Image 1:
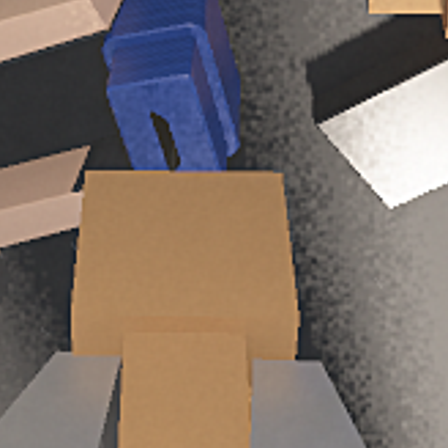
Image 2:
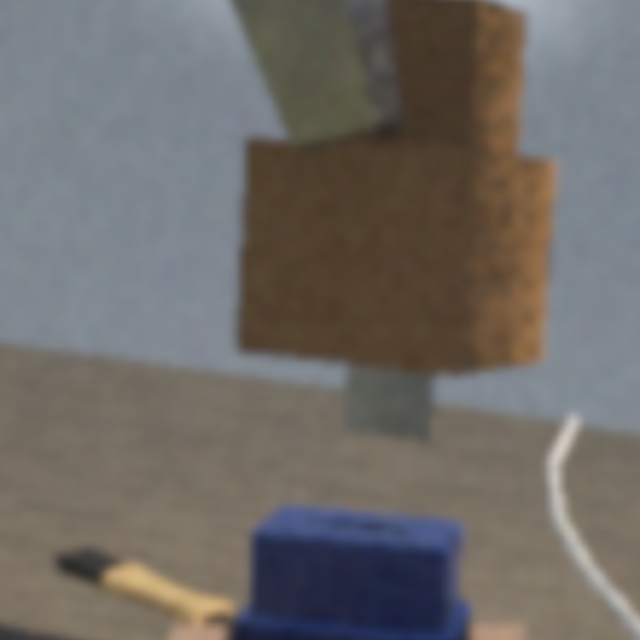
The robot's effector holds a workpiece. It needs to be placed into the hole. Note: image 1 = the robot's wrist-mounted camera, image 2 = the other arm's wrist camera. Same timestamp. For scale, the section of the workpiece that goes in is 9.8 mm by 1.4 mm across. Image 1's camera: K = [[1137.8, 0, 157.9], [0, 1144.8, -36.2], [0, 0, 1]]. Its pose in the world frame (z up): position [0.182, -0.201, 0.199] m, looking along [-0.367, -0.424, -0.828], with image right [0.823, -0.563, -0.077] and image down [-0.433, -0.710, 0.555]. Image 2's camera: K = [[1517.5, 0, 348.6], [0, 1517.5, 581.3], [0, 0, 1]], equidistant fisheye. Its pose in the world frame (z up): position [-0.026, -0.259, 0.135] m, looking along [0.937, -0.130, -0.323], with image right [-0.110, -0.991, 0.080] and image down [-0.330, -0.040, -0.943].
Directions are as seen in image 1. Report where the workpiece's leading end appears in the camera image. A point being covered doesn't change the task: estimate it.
[181, 202]

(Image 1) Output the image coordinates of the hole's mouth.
[167, 142]

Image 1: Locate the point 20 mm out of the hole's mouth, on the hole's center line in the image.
[154, 257]

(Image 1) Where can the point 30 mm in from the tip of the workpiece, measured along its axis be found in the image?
[182, 410]

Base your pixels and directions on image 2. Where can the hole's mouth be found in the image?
[359, 525]

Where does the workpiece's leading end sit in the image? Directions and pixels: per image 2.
[388, 435]

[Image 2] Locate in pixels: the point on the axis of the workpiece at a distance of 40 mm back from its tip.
[413, 34]

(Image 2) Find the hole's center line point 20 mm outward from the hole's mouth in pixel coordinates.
[366, 327]

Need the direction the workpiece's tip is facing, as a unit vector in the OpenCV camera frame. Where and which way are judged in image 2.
[-0.06, 0.97, 0.24]

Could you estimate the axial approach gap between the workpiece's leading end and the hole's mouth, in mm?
9.0 mm

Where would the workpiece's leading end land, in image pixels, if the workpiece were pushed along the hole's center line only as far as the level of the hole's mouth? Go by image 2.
[384, 522]

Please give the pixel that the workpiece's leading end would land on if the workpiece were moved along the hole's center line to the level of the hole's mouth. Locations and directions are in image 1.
[185, 153]

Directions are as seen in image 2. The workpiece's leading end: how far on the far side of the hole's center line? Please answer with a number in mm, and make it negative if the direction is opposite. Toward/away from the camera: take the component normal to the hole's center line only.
1.4

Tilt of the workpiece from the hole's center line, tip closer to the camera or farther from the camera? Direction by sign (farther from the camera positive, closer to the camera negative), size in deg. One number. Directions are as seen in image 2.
-3

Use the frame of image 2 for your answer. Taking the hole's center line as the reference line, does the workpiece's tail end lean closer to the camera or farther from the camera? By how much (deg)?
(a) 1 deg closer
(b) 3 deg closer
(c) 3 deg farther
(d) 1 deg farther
c

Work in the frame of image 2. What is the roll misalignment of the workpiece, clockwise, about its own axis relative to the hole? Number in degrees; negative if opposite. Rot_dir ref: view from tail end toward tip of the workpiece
15

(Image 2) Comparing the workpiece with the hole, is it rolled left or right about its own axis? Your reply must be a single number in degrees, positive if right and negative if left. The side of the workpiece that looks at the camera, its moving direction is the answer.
-15

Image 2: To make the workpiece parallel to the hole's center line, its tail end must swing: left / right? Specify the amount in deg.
Left, 1 deg

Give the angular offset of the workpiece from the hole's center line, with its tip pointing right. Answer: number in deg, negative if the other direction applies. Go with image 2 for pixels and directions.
-1

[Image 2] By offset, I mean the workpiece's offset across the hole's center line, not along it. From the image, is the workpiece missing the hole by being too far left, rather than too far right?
No
